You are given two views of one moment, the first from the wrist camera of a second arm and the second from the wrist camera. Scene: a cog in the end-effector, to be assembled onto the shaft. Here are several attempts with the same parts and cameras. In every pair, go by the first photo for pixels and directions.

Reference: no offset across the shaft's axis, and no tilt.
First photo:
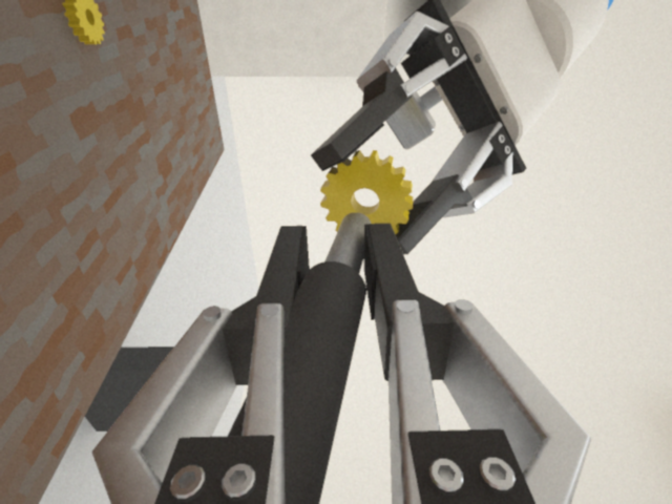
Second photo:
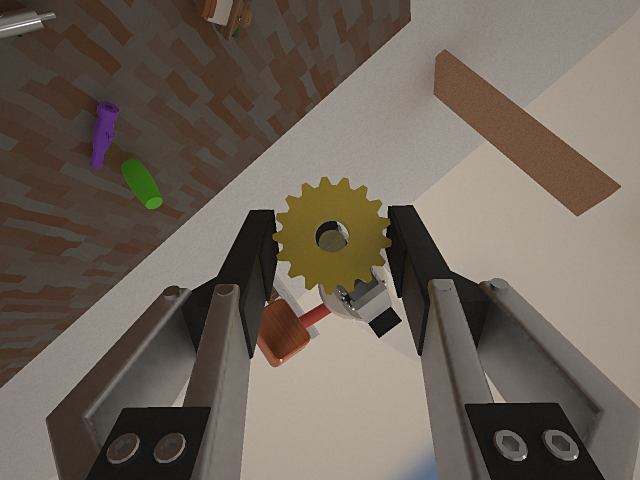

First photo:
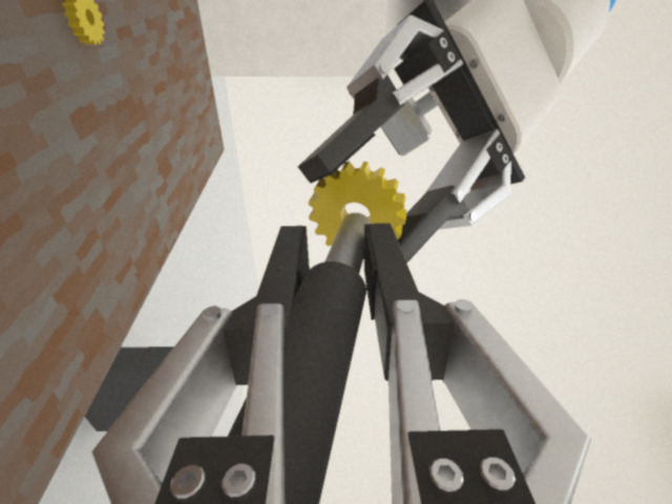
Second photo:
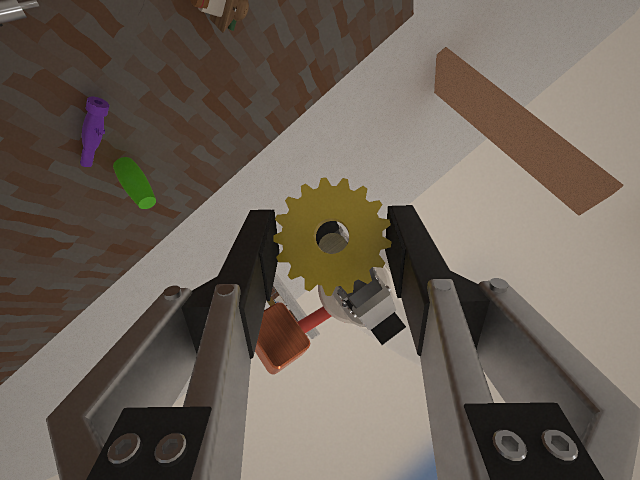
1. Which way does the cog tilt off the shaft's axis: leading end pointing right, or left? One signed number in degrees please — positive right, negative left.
0

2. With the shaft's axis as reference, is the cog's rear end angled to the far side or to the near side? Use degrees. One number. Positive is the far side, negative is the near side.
-3

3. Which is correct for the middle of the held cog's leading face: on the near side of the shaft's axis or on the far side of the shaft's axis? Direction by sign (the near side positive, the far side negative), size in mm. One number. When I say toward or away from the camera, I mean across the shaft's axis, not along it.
-2.5

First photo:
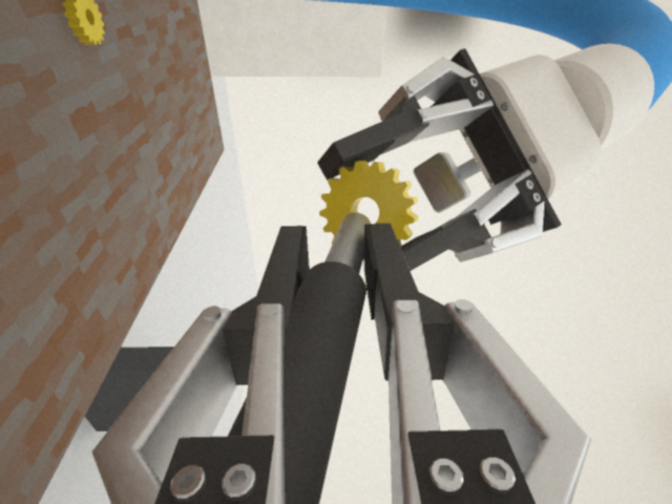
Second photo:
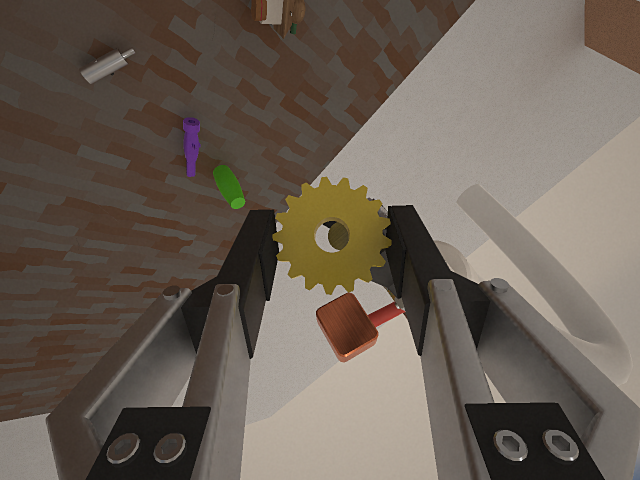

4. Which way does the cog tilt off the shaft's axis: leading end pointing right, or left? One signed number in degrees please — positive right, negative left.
-15

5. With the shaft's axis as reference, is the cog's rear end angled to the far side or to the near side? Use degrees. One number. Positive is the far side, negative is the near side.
14

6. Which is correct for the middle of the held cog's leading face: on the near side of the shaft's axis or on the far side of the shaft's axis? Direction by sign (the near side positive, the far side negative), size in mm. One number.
1.2

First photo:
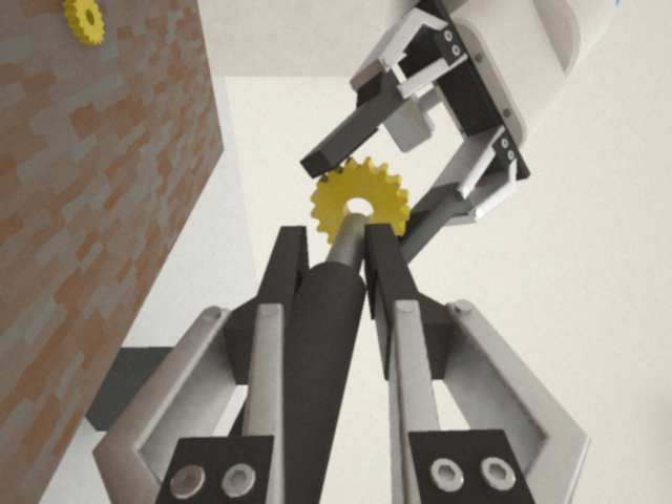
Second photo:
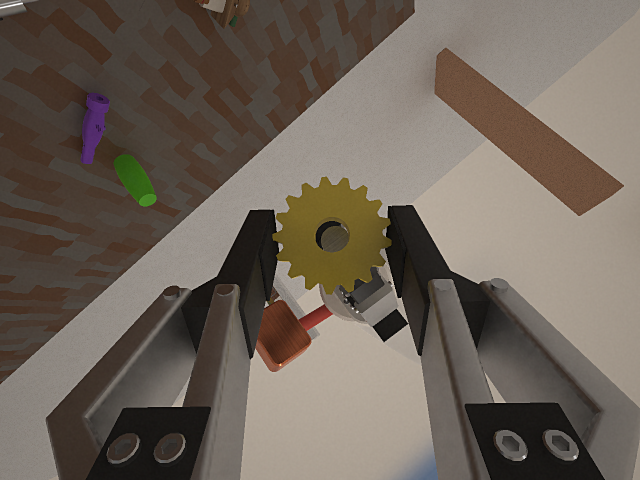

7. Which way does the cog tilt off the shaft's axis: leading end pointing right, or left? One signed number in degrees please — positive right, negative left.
0

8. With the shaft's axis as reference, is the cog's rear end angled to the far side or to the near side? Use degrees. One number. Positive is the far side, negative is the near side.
0

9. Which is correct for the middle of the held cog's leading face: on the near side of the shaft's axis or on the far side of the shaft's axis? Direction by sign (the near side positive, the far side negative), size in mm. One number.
0.8

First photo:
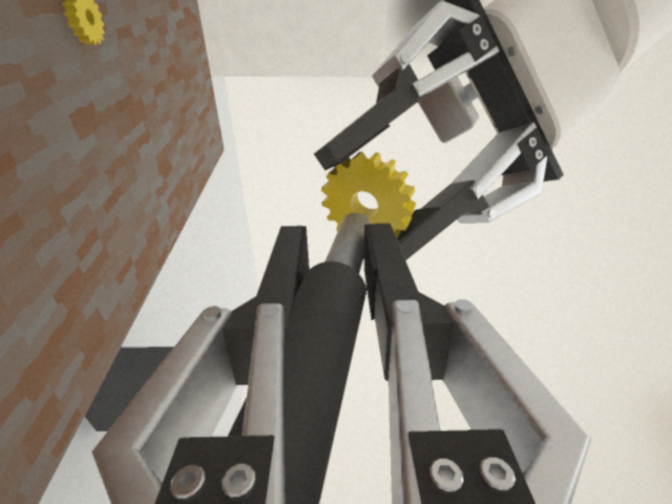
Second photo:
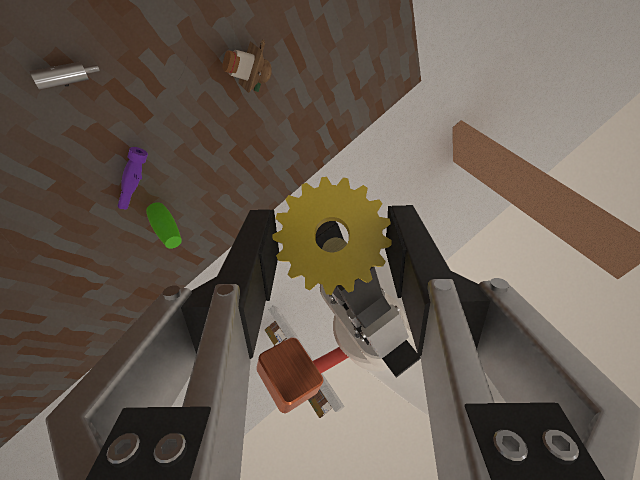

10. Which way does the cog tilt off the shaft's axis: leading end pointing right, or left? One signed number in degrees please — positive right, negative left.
-10

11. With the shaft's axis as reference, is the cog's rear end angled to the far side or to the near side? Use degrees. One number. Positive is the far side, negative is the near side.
-6

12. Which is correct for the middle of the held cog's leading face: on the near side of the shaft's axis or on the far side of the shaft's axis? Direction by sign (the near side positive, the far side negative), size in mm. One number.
0.2
